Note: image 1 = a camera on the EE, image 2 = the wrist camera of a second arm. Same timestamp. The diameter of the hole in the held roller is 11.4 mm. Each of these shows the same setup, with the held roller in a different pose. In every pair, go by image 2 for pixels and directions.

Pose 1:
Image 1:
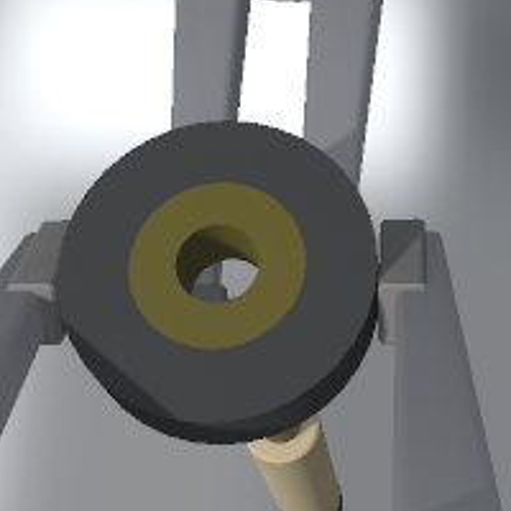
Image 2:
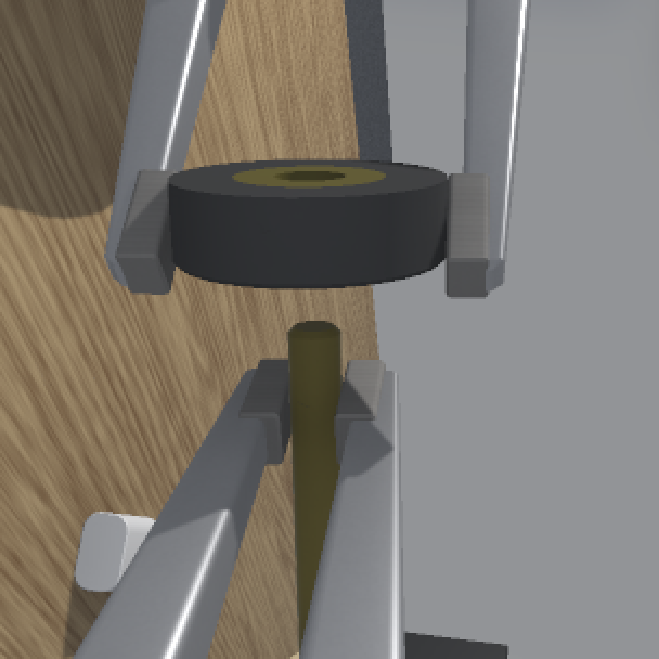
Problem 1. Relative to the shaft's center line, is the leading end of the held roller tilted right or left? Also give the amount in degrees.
0°

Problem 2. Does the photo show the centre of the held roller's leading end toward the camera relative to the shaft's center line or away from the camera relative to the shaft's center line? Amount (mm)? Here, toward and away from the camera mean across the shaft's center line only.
0.0 mm

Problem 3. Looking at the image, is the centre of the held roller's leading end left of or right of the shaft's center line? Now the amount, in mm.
0.0 mm

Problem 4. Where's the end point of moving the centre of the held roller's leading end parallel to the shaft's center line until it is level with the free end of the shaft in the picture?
(314, 326)

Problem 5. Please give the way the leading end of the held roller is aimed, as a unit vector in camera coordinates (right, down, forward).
[-0.01, 0.96, 0.27]

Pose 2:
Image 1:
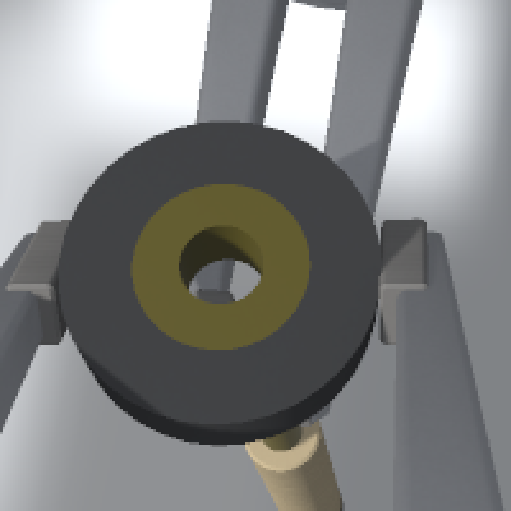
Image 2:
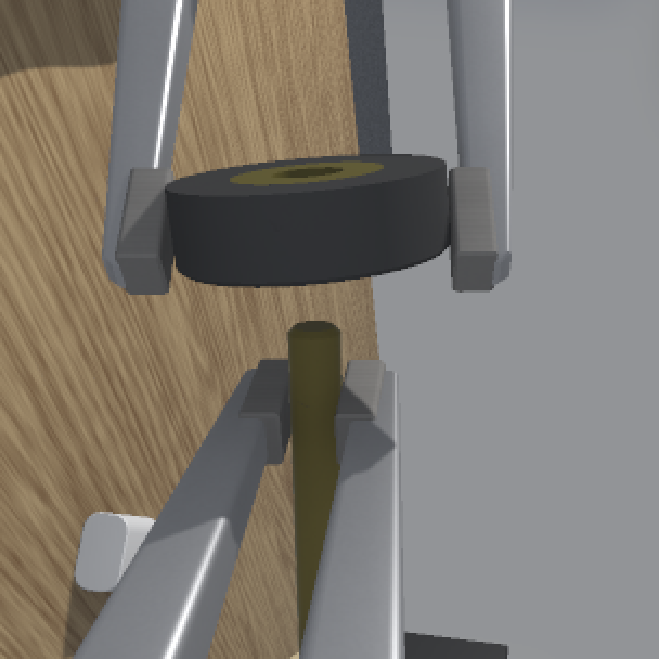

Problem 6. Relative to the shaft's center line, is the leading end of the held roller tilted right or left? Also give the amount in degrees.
right, 4°

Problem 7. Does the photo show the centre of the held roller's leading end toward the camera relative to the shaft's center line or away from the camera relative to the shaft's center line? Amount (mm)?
toward, 1.4 mm

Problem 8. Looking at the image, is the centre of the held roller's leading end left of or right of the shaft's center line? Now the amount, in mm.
right, 0.6 mm

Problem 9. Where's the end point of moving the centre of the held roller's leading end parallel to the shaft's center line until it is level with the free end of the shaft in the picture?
(318, 328)

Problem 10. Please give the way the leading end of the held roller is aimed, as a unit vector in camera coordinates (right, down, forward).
[0.07, 0.96, 0.26]

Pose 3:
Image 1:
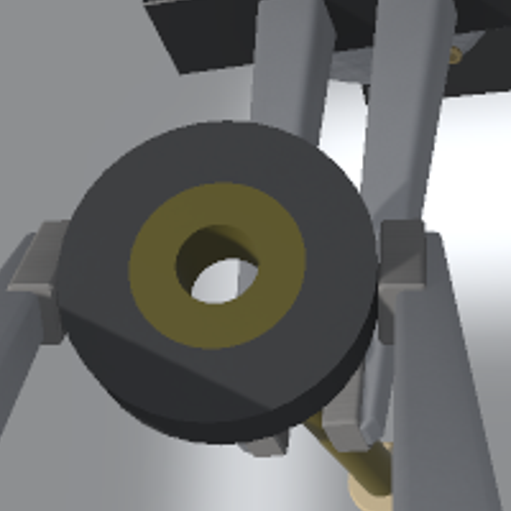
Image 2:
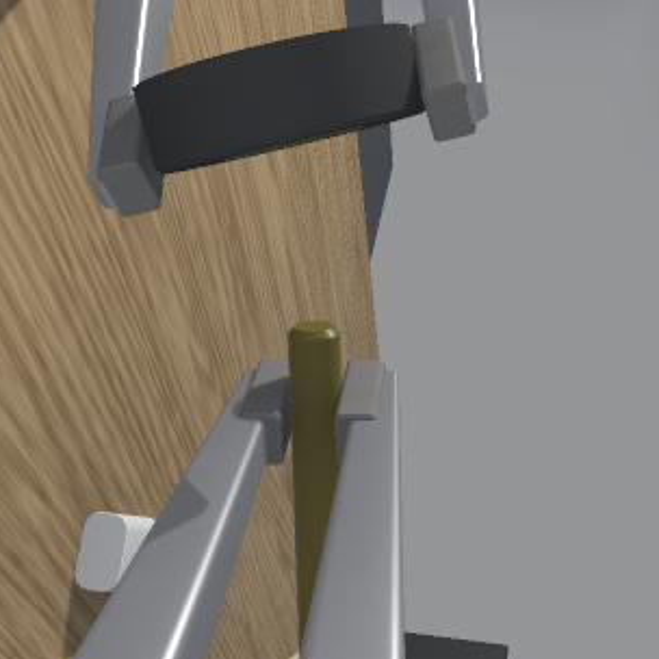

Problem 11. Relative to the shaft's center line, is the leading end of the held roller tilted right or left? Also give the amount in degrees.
right, 13°

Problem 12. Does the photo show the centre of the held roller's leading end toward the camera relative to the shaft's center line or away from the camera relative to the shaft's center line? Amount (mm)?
away, 1.5 mm

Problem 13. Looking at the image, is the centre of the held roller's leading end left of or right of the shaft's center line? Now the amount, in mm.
left, 2.2 mm

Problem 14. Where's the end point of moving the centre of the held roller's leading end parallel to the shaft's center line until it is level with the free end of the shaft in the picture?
(300, 324)

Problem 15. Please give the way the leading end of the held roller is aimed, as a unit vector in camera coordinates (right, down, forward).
[0.23, 0.96, 0.16]

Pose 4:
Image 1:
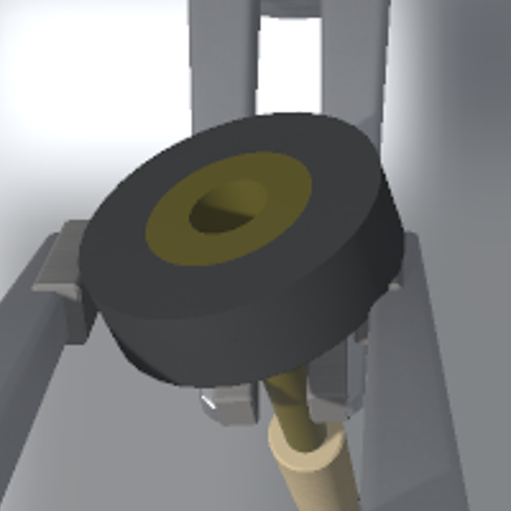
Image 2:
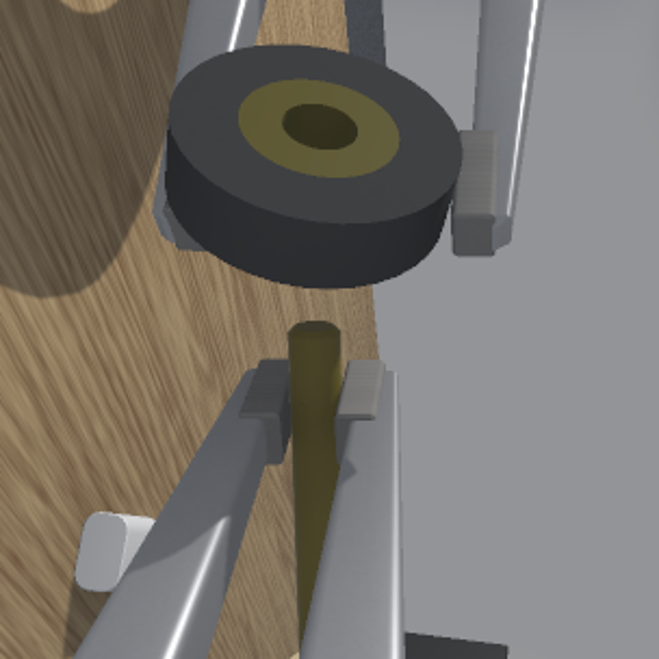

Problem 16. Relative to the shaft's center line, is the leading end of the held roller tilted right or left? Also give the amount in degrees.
left, 9°

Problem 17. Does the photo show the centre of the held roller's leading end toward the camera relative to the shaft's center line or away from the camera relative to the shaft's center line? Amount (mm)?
toward, 1.8 mm

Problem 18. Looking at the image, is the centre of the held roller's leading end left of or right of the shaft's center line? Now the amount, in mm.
left, 0.4 mm

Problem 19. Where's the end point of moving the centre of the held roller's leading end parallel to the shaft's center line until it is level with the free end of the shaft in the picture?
(312, 329)

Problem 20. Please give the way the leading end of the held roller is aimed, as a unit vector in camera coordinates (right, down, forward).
[-0.23, 0.69, 0.68]
